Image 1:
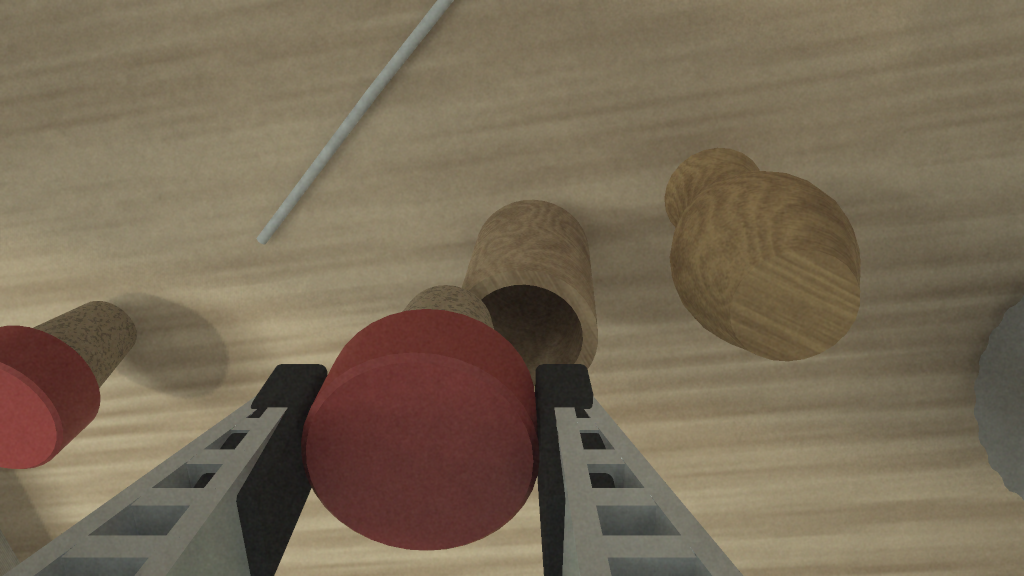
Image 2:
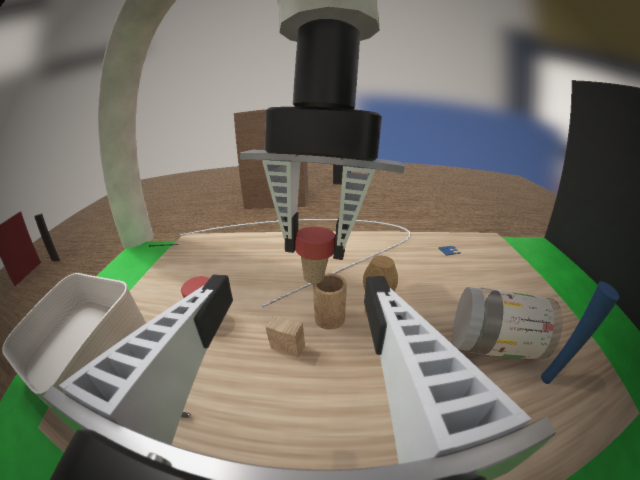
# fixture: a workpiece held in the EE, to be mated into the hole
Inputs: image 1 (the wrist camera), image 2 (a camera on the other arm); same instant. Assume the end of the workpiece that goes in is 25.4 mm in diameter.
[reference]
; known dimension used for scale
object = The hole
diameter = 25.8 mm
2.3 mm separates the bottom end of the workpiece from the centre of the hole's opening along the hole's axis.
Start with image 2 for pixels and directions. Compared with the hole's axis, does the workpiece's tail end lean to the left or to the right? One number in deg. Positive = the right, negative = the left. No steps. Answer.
5
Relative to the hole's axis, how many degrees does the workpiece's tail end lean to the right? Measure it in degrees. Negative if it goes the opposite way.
5
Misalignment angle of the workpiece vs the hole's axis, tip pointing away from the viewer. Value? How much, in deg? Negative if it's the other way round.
-3
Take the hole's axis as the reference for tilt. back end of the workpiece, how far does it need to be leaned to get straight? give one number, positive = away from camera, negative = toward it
-3°
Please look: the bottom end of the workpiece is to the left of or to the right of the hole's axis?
left
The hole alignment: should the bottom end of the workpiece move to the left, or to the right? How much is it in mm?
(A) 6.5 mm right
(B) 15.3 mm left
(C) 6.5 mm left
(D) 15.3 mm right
D
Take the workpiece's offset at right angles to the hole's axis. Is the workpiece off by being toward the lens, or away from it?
Away from the lens, 6.7 mm.
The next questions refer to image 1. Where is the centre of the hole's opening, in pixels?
(523, 337)
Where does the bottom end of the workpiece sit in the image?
(447, 326)
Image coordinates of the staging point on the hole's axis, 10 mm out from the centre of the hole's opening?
(521, 362)
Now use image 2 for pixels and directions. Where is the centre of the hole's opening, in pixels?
(329, 283)
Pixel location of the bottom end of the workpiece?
(313, 277)
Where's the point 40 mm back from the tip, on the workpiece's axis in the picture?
(315, 240)
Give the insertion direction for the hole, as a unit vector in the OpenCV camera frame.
[0.02, 0.87, 0.49]
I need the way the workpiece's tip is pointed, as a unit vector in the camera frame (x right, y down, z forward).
[-0.07, 0.89, 0.45]
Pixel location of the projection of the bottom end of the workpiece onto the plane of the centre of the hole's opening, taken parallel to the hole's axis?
(313, 279)
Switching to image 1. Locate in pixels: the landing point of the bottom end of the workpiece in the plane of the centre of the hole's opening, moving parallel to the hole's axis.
(448, 321)
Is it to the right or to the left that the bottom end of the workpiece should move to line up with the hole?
right
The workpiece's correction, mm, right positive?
16.7 mm
